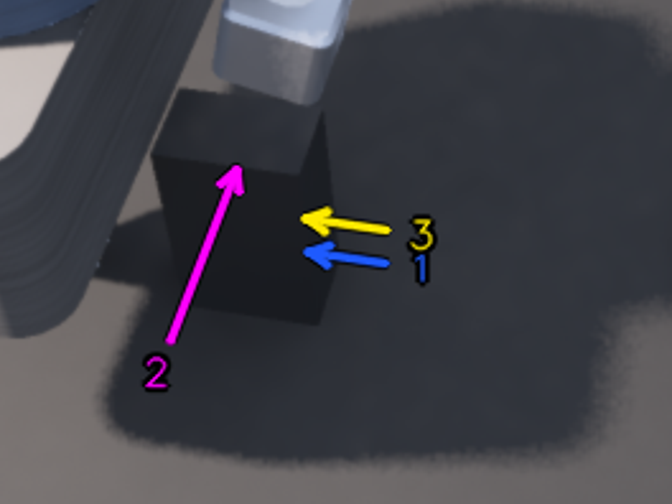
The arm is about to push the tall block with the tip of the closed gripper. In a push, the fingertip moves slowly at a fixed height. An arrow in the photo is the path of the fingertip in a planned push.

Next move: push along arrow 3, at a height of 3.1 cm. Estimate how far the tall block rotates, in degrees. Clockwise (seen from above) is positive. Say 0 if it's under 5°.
0

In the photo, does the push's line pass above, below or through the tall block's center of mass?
Through it

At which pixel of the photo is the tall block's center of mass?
[250, 210]
